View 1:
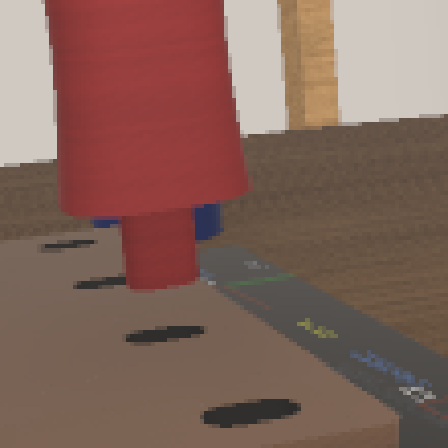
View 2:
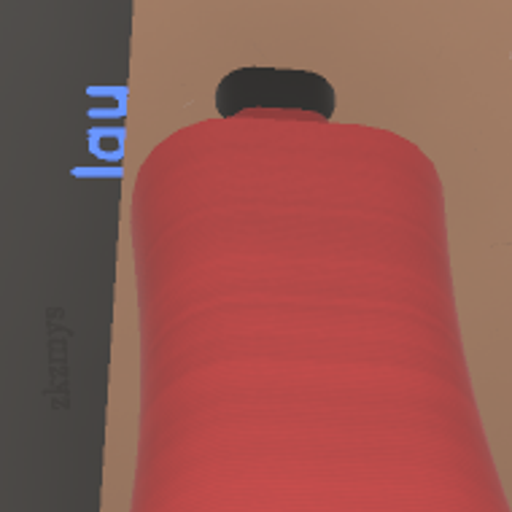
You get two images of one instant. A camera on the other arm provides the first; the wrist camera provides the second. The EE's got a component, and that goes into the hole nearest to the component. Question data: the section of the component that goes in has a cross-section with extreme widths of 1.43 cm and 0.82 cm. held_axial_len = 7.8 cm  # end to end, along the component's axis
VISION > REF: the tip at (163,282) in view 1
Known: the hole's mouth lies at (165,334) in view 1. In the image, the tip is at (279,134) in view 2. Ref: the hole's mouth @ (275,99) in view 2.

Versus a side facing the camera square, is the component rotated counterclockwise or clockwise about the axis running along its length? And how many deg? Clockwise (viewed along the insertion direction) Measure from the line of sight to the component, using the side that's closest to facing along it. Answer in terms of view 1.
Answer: counterclockwise, 13.3°

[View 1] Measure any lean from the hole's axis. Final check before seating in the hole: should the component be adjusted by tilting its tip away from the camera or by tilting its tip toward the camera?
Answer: It should be adjusted by tilting its tip 3.3° toward the camera.

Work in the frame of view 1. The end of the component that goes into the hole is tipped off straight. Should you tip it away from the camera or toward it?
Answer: toward

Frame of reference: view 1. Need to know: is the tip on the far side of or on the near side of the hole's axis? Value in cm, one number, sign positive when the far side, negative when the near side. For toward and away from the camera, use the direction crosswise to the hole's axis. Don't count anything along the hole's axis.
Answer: -0.23

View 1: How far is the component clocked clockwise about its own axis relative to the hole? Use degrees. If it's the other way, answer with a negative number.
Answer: 0.3

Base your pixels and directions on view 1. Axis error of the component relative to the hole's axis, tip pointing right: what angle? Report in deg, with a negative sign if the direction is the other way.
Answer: 0.8

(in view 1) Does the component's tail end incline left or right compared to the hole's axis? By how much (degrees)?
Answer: left, 0.8°
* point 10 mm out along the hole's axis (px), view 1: (160,284)
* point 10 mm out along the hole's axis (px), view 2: (277,145)
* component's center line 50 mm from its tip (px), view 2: (307,428)
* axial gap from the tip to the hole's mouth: 1.08 cm
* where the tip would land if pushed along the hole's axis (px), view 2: (277,85)
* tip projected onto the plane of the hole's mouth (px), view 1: (168,336)
